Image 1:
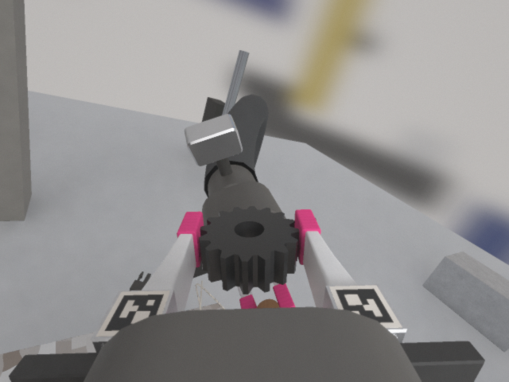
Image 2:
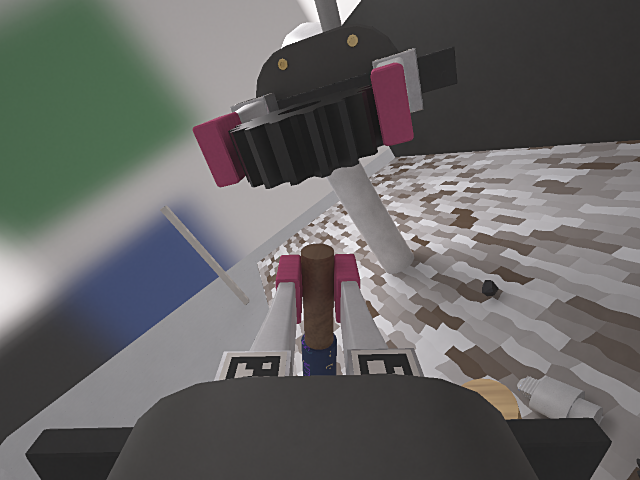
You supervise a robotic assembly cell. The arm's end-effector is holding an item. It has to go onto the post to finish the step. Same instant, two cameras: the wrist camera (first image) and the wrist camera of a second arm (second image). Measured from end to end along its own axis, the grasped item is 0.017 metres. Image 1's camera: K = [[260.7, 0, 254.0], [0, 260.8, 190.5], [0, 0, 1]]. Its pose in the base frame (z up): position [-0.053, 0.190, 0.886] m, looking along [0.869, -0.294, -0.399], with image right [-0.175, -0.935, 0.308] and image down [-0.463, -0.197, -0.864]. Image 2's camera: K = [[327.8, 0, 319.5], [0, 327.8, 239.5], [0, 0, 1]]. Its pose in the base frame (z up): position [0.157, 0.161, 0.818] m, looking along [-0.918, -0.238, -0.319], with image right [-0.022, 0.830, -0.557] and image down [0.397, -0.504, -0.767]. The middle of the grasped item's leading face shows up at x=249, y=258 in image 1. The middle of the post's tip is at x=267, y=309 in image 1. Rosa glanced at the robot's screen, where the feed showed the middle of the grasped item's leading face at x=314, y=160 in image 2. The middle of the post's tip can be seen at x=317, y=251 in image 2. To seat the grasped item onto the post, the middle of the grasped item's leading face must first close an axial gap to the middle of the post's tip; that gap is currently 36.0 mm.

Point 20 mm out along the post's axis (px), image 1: x=258, y=283
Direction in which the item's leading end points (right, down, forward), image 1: [0.01, 0.91, 0.41]
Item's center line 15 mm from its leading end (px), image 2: x=301, y=114
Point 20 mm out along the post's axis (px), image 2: x=316, y=202
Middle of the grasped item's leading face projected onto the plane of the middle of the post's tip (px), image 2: x=316, y=253
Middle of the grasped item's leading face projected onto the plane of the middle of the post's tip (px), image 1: x=267, y=305
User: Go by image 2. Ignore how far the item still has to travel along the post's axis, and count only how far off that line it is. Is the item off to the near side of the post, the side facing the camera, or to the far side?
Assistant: near
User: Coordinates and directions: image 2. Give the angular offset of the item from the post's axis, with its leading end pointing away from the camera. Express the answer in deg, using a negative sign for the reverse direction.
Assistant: 0
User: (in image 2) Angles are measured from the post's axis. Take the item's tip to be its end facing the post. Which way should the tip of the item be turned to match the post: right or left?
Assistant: Left
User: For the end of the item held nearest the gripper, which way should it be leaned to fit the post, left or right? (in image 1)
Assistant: left
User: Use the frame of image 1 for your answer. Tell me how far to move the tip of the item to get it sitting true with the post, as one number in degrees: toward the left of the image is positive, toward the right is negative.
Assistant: -15°
